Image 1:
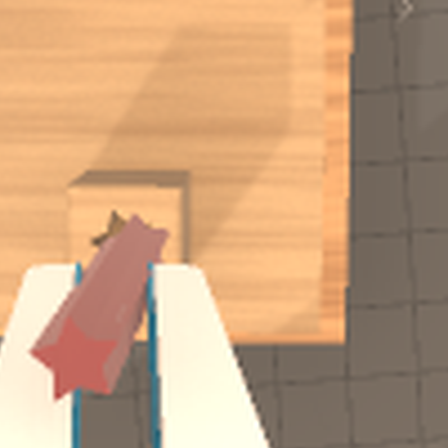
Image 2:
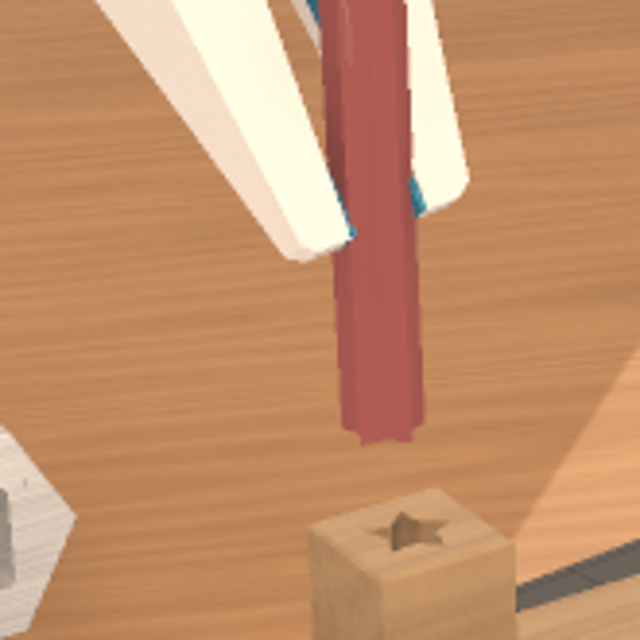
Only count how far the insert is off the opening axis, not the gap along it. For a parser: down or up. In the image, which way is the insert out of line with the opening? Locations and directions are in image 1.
up

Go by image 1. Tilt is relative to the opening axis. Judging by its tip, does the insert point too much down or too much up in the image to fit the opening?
up

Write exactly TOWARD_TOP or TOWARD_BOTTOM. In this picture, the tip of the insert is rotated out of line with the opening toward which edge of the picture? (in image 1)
TOWARD_TOP

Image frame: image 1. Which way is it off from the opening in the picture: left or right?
Right

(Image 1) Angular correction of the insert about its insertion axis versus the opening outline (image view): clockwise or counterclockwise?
counterclockwise

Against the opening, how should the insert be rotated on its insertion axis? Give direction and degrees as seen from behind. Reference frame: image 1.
Anticlockwise 9°
